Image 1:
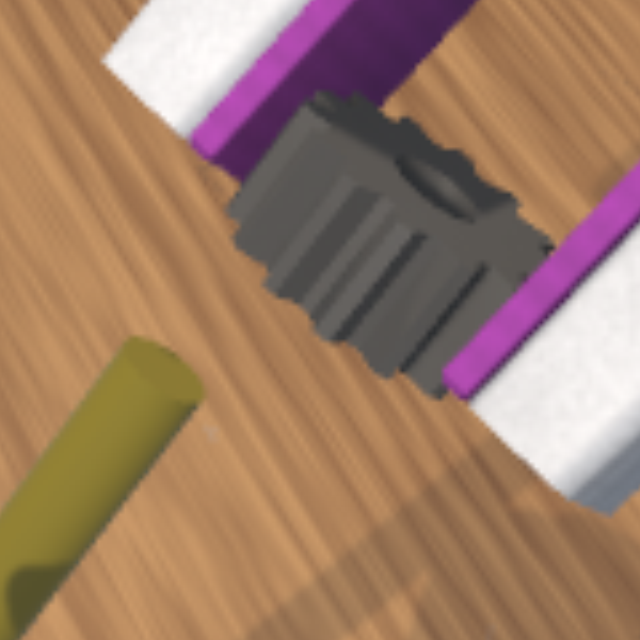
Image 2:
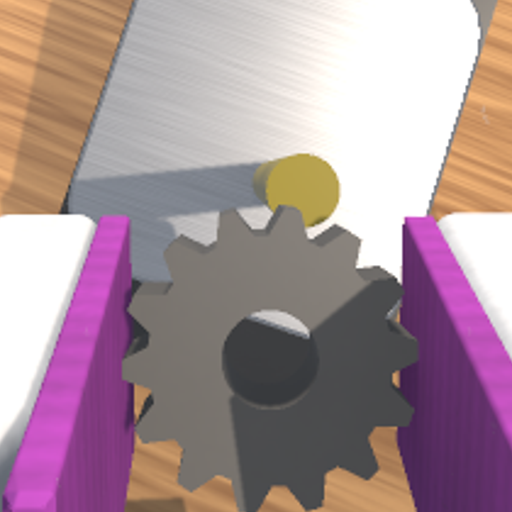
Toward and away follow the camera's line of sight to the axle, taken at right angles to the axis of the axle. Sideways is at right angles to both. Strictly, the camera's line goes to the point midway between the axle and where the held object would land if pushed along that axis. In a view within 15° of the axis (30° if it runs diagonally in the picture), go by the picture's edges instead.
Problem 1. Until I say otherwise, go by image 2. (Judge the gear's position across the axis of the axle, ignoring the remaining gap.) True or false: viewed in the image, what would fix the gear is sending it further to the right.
True
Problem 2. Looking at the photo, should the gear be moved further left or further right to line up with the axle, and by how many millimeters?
Further right, 3.6 mm
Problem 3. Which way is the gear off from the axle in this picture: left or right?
left
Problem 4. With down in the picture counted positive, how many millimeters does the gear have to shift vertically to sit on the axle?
-11.5 mm
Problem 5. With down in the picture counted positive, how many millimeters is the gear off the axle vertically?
11.5 mm
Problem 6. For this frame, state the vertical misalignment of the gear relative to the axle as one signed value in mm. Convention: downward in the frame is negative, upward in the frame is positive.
-11.5 mm
